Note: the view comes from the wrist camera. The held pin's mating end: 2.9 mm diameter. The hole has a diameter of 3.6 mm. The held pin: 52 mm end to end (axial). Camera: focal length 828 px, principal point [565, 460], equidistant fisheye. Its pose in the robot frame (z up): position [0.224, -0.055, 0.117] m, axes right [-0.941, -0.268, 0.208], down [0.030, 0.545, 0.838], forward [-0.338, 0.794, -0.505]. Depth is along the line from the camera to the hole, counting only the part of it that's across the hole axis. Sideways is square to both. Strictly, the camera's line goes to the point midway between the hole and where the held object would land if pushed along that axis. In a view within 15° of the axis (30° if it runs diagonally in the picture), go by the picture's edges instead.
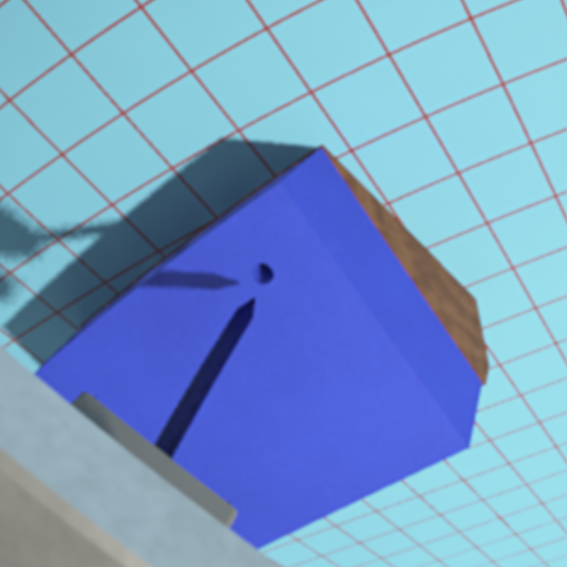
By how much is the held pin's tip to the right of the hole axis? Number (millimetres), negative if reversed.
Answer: +1

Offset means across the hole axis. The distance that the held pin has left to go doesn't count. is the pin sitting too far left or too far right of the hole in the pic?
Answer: too far right

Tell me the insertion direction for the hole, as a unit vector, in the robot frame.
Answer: [-0.31, 0.34, -0.89]

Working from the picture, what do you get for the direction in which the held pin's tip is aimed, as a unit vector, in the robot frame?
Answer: [-0.32, 0.19, -0.93]

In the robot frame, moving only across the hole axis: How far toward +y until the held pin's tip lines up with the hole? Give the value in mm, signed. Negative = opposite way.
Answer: -2

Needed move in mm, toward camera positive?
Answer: 2 mm

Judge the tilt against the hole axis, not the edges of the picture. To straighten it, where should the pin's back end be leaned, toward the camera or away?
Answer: It should be leaned toward the camera.

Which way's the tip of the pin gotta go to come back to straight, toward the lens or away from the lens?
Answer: Away
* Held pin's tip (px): [254, 298]
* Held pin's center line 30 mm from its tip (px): [174, 430]
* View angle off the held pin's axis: 40 deg
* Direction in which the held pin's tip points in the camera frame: [0.06, -0.69, 0.73]
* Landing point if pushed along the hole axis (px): [263, 287]
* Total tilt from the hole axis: 9 deg
